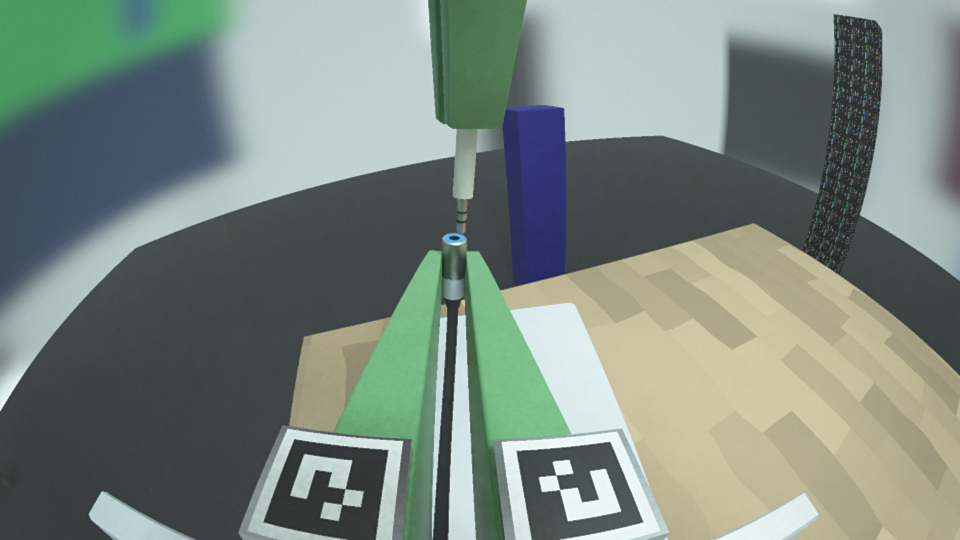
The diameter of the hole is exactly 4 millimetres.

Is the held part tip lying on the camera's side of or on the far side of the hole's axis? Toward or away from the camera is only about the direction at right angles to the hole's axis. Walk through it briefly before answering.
Tip at [460, 232], hole at [454, 238]
Gap along the axis ≈ 0.2 mm
Pushed straight in, it lands at [460, 232]
Its miss has a component of 5.5 px away from the camera
Scale that way ≈ 1.2 px/mm
Offset = 5.5 / 1.2 = 4.6 mm
Answer: Far side
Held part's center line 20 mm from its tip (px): [463, 179]
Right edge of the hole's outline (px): [460, 238]
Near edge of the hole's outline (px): [454, 240]
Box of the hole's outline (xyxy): [448, 235, 459, 240]
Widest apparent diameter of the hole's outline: 11 px
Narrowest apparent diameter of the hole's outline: 5 px
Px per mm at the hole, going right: 2.8
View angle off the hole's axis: 64°
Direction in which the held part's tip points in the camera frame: [-0.08, 0.86, 0.50]
